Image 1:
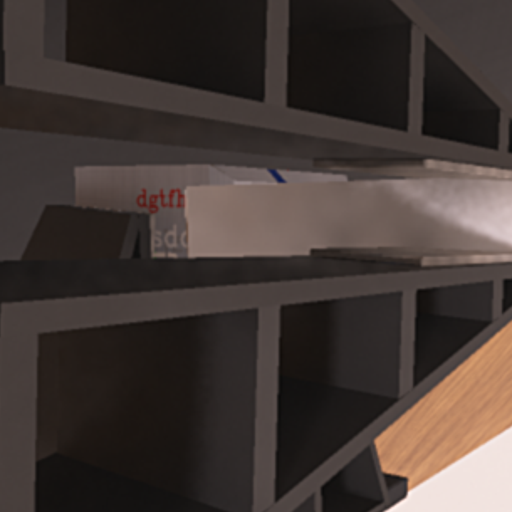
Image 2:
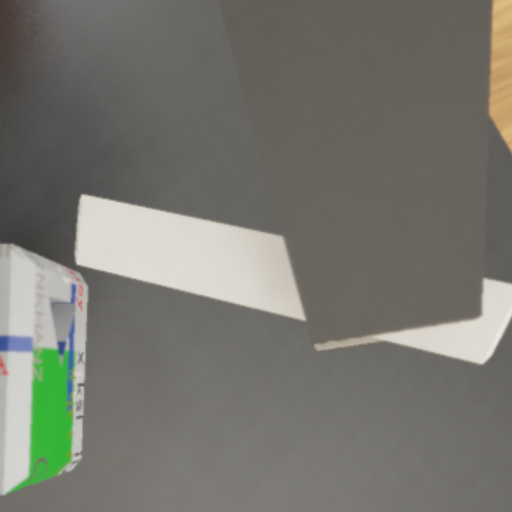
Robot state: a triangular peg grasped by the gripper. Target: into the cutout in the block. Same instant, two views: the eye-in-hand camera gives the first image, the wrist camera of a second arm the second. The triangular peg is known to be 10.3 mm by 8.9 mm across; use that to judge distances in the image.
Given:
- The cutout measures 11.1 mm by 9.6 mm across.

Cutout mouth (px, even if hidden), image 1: (267, 243)
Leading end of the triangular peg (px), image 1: (196, 223)
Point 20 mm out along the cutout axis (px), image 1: (372, 245)
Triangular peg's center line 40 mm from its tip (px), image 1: (472, 215)
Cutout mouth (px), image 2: (63, 322)
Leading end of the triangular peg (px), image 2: (83, 223)
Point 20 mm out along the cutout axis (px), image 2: (202, 324)
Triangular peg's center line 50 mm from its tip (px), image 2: (452, 306)
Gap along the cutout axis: 1 mm
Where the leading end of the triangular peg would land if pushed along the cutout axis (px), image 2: (75, 224)
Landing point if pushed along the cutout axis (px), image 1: (189, 223)

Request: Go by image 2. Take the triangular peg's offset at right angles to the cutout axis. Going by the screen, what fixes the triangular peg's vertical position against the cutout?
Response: Bring it lower

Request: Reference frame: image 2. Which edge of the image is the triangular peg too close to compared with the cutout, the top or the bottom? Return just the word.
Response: top

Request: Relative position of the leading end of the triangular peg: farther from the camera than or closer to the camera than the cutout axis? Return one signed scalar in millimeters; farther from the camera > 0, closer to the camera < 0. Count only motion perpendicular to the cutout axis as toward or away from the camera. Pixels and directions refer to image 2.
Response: 6

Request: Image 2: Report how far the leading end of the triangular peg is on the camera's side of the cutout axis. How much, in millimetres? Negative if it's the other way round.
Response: -6

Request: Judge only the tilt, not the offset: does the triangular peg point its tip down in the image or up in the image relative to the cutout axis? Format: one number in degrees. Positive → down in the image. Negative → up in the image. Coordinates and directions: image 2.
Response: -14.1

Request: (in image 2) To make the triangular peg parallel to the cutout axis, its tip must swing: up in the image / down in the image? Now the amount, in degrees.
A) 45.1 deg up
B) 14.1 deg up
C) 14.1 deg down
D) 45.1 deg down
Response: C

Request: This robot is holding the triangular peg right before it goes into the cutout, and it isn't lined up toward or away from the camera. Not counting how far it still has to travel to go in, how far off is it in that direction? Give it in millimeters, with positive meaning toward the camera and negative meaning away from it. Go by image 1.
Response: +15 mm

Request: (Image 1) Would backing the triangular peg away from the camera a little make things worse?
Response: No
